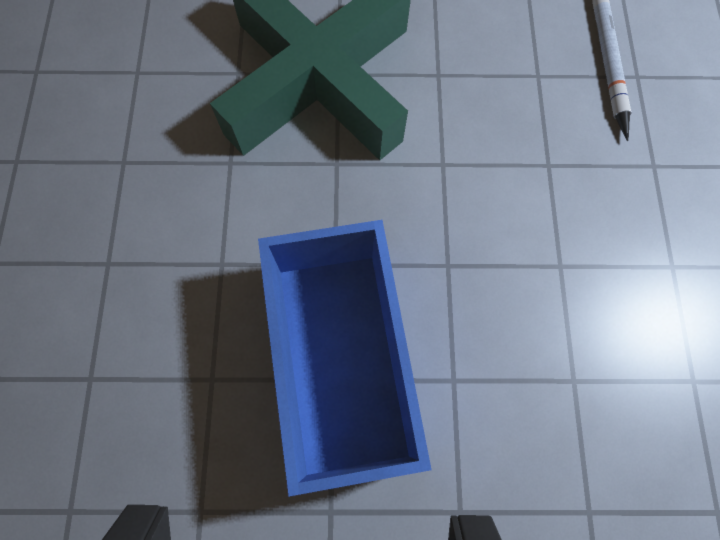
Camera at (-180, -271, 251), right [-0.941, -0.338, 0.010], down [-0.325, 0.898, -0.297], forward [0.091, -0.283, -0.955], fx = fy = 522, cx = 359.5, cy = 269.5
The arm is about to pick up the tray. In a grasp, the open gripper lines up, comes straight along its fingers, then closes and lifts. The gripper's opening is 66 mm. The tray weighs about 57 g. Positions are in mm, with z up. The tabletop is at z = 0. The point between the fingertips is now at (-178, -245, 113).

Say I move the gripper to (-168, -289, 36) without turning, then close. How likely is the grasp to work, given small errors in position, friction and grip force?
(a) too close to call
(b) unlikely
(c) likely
c

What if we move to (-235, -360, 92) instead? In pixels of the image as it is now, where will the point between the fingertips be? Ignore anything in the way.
(605, 226)
